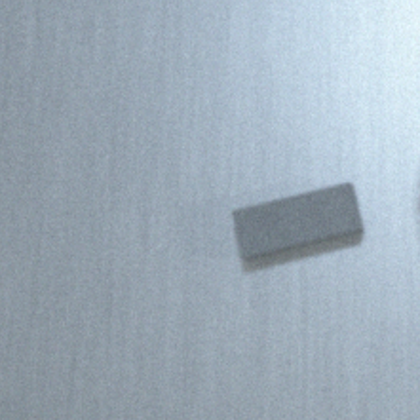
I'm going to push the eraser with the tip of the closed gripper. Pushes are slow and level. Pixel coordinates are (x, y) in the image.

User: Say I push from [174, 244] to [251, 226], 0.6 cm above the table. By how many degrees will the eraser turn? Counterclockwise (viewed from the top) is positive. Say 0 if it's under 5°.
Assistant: 0
